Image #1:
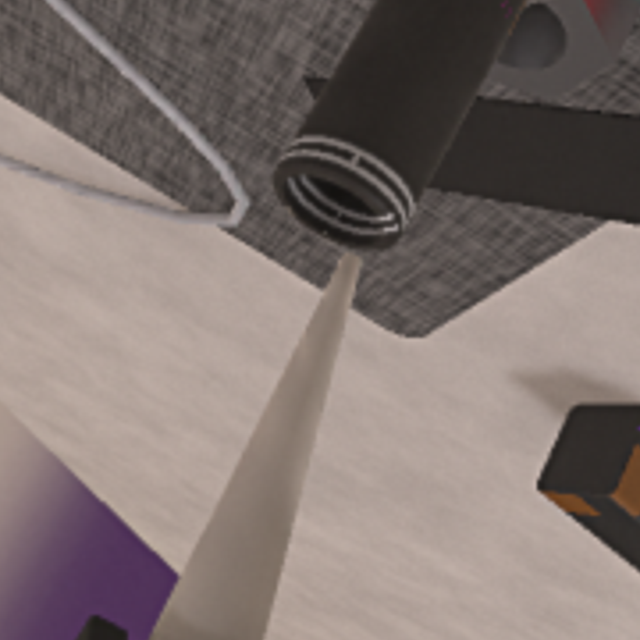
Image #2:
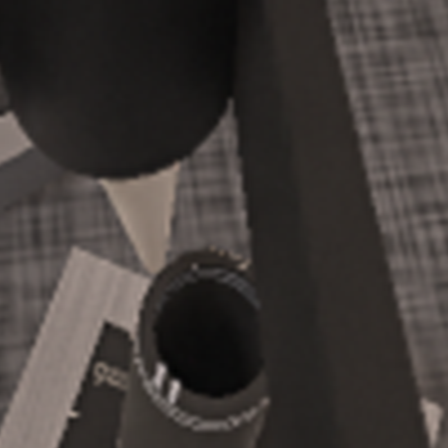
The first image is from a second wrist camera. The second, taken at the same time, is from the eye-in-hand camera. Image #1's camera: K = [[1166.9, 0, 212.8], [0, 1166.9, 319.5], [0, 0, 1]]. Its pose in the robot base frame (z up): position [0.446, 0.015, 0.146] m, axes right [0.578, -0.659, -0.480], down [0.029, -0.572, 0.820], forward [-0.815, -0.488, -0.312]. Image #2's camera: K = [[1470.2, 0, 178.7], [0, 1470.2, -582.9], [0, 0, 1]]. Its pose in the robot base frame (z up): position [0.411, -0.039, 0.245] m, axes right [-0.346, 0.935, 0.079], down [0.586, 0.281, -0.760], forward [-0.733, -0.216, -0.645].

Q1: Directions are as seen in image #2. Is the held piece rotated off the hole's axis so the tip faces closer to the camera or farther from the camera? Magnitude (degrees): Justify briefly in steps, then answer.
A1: Tip at (154, 260)
30 mm back along its center line: (133, 133)
If it were straight, that would be at (180, 113)
The difference has a component of 29.7 px closer to the camera
At about 12.68 px/mm, that's 29.7 / 12.68 = 2.3 mm
Its back end leans asin(2.3 / 30) = 4° that way, so its tip points farther from the camera
=> 4° farther
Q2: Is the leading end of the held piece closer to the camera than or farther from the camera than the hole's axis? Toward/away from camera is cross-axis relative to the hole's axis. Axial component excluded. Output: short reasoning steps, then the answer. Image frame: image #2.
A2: Image #2: tip at (154, 260), hole at (213, 328)
Image #1: tip at (352, 258), hole at (332, 211)
Let g be the gap along the axis, d the offset away from image #2's camera, and s the offset to the right in image #2
s ≈ -6.6 mm
In image #2 it looks 3.5 mm out along the axis: 0.32 g + 0.95 d + 0.06 s = 3.5
In image #1 it looks 3.2 mm out along the axis: 0.9 g + 0.39 d - 0.19 s = 3.2
Solving: g = 0.5 mm, d = 3.9 mm
=> farther
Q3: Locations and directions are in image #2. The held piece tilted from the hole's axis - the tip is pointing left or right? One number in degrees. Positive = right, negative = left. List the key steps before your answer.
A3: Tip at (154, 260)
30 mm back along its center line: (133, 133)
If it were straight, that would be at (180, 113)
The difference has a component of 40.2 px left
At about 12.65 px/mm, that's 40.2 / 12.65 = 3.2 mm
Its back end leans asin(3.2 / 30) = 6° that way, so its tip points right
=> 6
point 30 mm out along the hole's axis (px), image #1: (180, 480)
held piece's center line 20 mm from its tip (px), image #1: (284, 436)
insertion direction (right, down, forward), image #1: [0.48, -0.82, 0.31]
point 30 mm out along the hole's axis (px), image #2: (249, 189)
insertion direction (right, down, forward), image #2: [-0.08, 0.76, 0.65]
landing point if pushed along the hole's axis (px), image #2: (154, 262)
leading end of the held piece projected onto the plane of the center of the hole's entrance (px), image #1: (353, 255)
